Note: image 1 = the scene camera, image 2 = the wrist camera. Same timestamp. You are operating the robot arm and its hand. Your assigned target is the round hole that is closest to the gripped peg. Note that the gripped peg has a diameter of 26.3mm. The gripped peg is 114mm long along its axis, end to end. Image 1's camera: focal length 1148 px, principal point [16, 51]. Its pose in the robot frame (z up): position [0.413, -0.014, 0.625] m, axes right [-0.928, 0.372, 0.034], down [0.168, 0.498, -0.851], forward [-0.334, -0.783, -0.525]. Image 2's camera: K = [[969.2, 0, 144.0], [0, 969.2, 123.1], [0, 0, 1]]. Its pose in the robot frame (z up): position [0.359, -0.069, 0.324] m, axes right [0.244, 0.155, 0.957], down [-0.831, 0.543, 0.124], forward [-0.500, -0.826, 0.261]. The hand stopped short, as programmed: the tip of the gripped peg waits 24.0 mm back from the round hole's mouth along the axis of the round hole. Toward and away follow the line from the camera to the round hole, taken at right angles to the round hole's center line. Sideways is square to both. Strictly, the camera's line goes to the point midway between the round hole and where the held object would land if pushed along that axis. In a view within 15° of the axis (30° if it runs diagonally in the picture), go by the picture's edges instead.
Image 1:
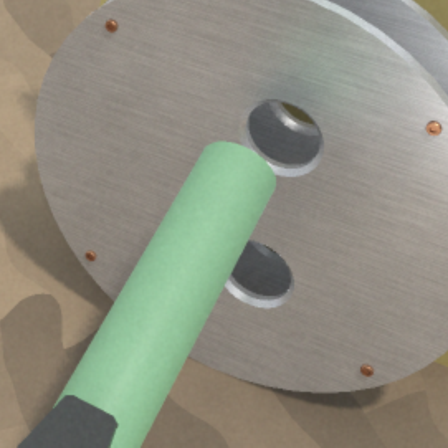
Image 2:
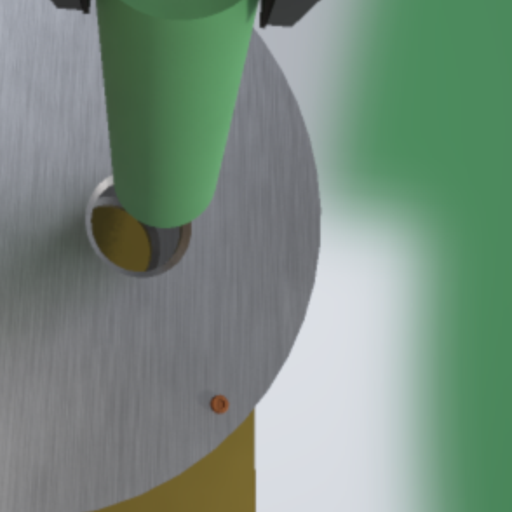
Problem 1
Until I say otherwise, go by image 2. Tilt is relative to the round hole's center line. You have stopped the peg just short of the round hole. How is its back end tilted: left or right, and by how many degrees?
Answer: Left, 16.7°

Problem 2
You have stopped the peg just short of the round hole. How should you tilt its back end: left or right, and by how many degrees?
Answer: Right, 16.7°

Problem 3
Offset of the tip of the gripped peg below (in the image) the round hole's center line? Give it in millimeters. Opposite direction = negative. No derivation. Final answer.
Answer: -5.8

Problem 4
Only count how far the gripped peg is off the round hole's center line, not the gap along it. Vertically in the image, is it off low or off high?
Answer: High

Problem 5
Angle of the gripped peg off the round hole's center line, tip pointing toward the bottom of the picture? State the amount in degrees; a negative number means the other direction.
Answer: 0.8

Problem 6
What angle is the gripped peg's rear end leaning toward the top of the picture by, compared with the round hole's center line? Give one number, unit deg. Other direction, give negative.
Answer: 0.8
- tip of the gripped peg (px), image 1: [238, 169]
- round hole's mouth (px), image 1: [280, 138]
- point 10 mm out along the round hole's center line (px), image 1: [270, 153]
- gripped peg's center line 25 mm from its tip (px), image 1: [207, 226]
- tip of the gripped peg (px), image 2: [164, 177]
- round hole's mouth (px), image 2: [139, 222]
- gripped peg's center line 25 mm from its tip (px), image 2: [167, 144]
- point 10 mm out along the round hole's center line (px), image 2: [150, 213]
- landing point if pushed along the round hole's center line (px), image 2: [138, 202]
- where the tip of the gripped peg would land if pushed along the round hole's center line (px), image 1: [264, 134]
